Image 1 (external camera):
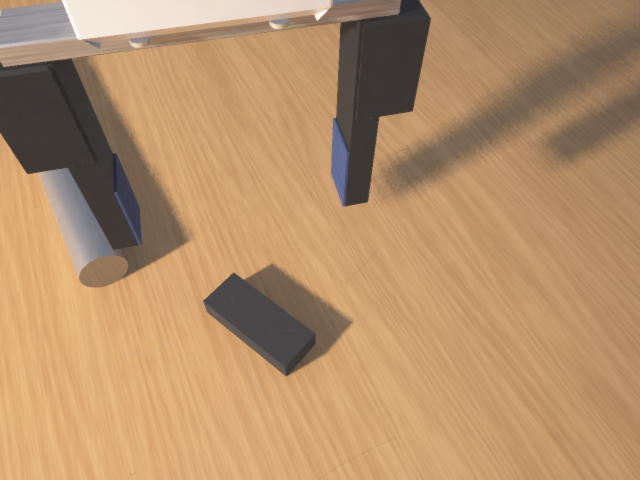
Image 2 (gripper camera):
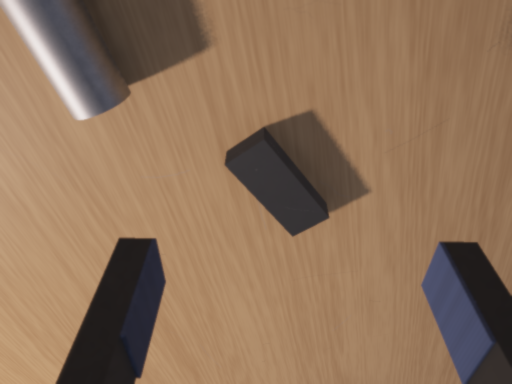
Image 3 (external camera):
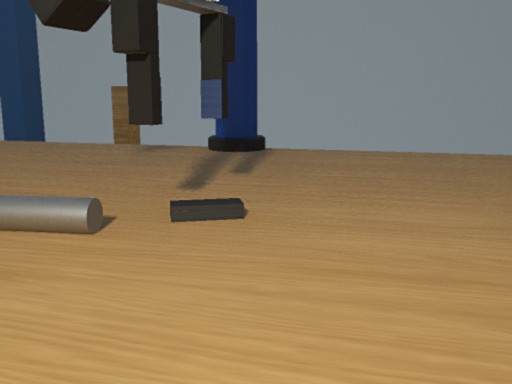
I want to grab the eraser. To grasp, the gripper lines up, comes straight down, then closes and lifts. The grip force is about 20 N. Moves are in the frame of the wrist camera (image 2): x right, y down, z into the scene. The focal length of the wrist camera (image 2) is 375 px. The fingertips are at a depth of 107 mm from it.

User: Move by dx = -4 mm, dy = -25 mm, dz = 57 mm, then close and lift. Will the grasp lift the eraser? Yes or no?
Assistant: Yes
